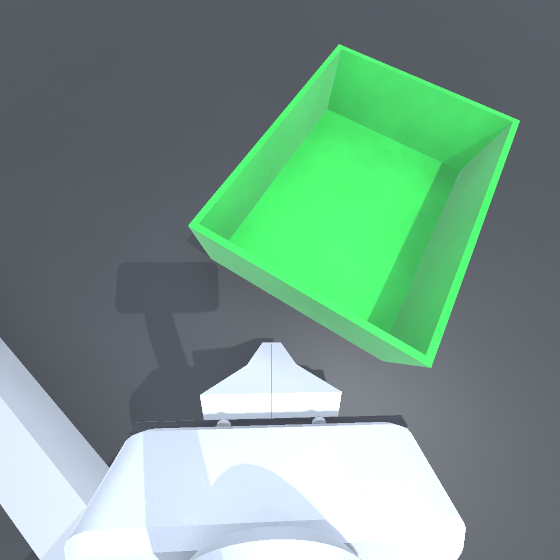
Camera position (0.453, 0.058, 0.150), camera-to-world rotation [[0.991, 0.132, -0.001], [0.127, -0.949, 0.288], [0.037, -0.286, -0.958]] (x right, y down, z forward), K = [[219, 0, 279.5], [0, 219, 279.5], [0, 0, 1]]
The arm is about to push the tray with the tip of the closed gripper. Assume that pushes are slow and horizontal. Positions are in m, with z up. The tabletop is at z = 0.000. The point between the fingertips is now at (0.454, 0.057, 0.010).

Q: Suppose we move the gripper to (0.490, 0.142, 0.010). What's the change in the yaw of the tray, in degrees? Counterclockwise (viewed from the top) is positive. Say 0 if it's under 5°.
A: 0
